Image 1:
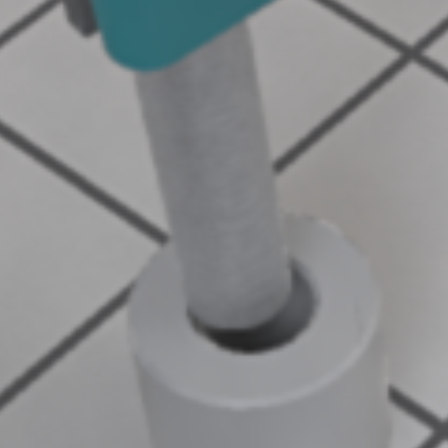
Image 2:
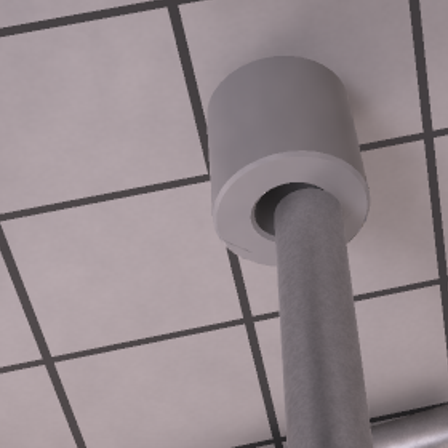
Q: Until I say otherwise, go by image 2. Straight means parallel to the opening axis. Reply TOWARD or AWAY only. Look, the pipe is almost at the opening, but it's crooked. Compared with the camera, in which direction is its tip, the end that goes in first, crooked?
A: AWAY
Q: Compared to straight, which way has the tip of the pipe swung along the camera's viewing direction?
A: Away from the camera
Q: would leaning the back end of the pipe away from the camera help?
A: yes
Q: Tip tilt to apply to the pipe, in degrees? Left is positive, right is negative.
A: +3°
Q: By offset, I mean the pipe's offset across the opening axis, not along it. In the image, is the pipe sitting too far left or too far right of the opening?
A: Right
